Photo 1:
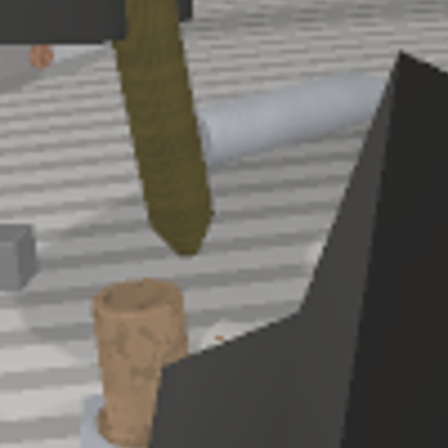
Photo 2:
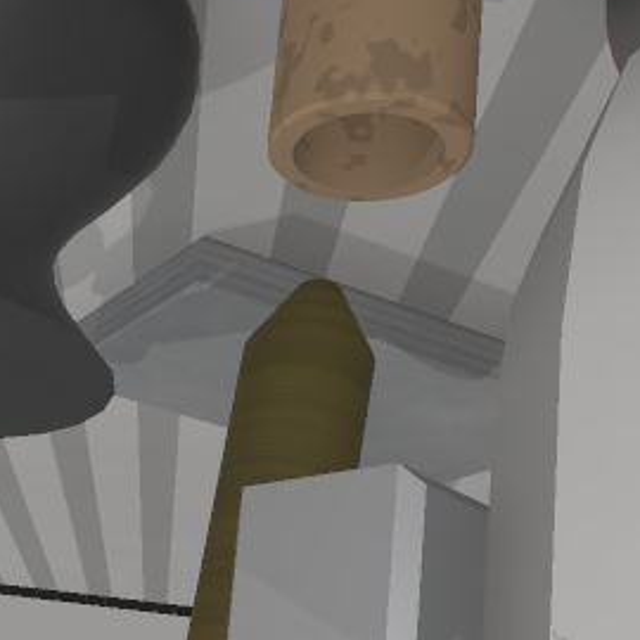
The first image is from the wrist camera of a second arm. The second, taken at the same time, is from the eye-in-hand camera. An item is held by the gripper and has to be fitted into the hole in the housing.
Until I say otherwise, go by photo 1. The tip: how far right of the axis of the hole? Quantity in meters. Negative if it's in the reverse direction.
0.0096

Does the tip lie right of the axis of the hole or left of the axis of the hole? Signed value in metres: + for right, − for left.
0.0096

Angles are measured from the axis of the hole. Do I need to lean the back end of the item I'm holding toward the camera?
No.

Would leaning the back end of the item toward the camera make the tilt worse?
Yes

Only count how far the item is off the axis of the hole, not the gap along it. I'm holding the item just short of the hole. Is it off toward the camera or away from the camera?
It's off toward the camera.

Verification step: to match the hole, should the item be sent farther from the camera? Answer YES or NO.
YES
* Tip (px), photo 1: (188, 252)
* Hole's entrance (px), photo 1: (136, 295)
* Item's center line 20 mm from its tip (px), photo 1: (166, 143)
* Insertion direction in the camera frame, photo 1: [0.05, 0.93, 0.37]
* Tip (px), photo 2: (320, 290)
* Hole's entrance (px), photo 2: (367, 154)
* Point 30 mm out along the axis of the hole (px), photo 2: (338, 510)
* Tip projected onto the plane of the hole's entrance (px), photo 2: (326, 212)
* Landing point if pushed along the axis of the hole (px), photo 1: (193, 294)
